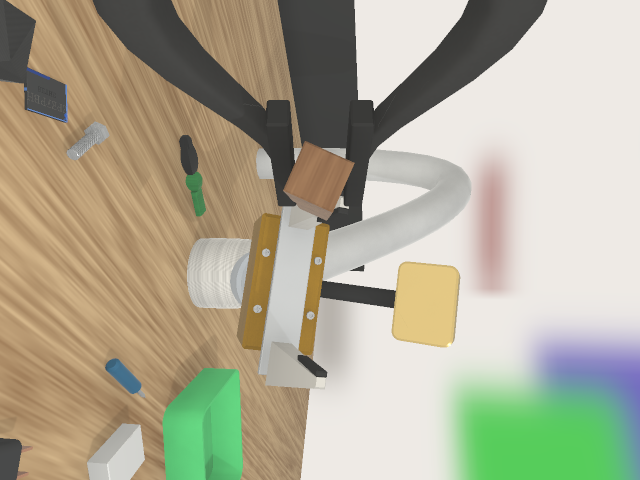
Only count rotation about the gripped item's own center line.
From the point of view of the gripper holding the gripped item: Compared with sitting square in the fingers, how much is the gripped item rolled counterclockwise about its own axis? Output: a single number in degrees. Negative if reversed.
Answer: -24
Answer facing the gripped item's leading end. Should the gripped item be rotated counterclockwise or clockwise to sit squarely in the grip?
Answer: clockwise
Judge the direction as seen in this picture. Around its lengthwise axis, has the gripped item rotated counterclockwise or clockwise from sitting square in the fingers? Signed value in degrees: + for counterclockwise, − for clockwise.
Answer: -24
